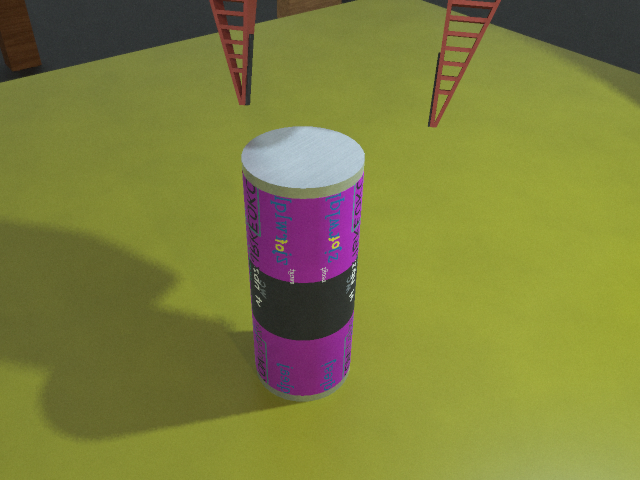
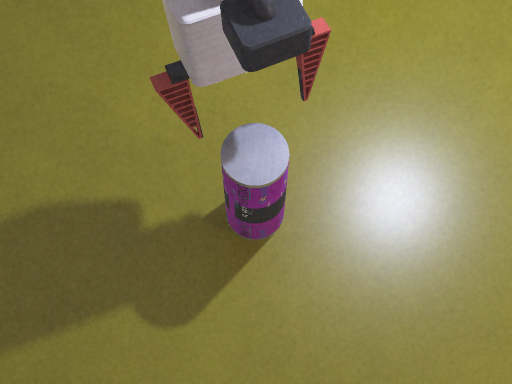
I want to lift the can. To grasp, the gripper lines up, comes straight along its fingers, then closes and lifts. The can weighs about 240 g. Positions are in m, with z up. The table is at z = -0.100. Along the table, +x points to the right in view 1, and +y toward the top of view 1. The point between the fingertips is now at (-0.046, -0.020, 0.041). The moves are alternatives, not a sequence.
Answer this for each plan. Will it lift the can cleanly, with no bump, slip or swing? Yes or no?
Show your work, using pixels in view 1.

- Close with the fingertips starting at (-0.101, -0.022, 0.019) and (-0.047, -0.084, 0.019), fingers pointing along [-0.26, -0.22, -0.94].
Open fingertips: (218, 158) and (336, 241)
Their height above the table: 0.119 m
Way in: clear.
The fingers overlap it by 0.017 m from their tips.
Width at the pads: 0.049 m
Once gripped, the pads press on it about 15° from head-on.
Weight: about 240 g
Center of mass: (303, 273)
The pads can hold that.
Answer: Yes

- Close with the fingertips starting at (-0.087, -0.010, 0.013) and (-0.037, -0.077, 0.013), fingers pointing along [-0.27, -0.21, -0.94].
Open fingertips: (252, 157) and (360, 240)
Their height above the table: 0.113 m
Way in: clear.
The fingers overlap it by 0.023 m from their tips.
Width at the pads: 0.052 m
Once gripped, the pads press on it head-on.
Weight: about 240 g
Center of mass: (303, 273)
The pads can hold that.
Answer: Yes
